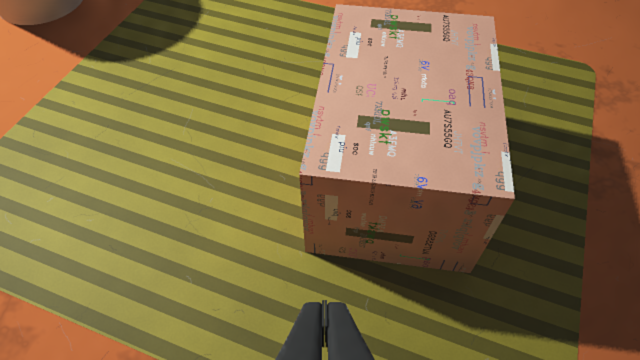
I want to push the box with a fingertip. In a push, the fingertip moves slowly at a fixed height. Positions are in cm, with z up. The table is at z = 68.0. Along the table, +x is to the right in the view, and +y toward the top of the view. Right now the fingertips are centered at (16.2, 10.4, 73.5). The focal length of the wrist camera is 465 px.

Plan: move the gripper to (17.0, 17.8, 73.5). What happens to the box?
It slides, and turns clockwise by about 10° (seen from above).
